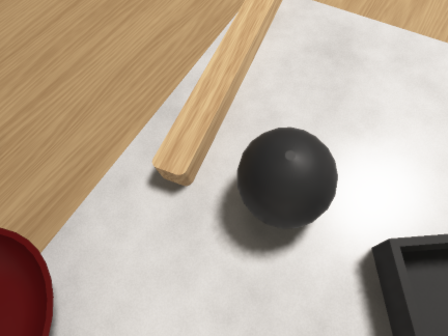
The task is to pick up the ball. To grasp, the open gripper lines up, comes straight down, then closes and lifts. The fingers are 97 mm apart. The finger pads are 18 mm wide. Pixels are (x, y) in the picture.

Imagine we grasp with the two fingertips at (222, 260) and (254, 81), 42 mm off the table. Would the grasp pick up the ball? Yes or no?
No
